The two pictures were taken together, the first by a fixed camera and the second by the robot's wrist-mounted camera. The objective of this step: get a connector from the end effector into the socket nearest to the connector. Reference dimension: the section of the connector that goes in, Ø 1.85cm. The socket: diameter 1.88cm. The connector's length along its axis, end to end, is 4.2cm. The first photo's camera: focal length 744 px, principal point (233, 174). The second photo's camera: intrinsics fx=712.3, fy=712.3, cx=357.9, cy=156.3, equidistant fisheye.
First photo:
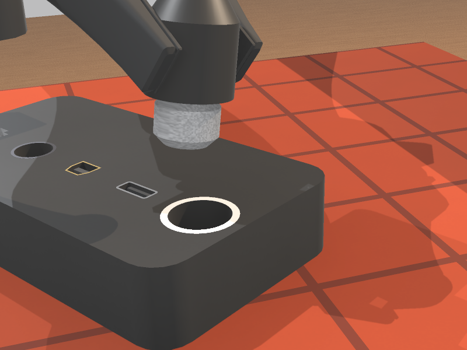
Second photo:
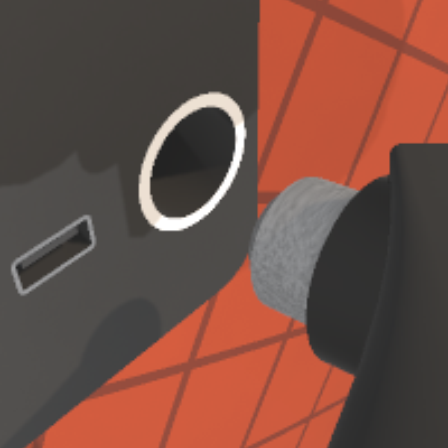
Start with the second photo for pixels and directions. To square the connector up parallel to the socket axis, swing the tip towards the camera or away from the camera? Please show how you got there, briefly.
If it were straight, the connector would be seen about 62° from end-on
It's seen about 56° from end-on
Its tail end leans 62 - 56 = 6° towards the camera, so its tip points away from the camera
Final answer: Towards
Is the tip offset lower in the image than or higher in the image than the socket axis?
Lower
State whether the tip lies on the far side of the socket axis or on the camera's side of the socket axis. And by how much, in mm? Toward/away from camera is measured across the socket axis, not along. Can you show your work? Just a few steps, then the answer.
The second photo: tip at (280, 237), socket at (194, 163)
The first photo: tip at (185, 143), socket at (200, 214)
Let g be the gap along the axis, d the offset away from the second photo's camera, and s the offset downward in the second photo
s ≈ 3.2 mm
In the second photo it looks 14.9 mm out along the axis: 0.8 g + 0.59 d - 0.01 s = 14.9
In the first photo it looks 20.3 mm out along the axis: 0.89 g - 0.45 d + 0.03 s = 20.3
Solving: g = 21.1 mm, d = -3.2 mm
Final answer: Camera's side, 3.2 mm
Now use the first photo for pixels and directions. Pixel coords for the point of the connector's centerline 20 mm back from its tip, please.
(189, 72)
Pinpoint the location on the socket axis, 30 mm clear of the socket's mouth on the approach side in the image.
(194, 116)
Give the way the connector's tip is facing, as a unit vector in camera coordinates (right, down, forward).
[-0.08, 0.95, 0.30]
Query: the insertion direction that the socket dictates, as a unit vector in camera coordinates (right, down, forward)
[0.03, 0.91, 0.41]
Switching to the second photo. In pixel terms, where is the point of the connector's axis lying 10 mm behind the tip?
(341, 261)
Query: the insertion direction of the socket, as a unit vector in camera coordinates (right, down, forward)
[-0.82, -0.39, 0.42]
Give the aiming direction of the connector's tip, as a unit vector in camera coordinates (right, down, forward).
[-0.83, -0.25, 0.50]
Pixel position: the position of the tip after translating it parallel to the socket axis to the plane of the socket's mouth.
(173, 175)
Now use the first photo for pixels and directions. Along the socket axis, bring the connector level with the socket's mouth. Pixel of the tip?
(189, 209)
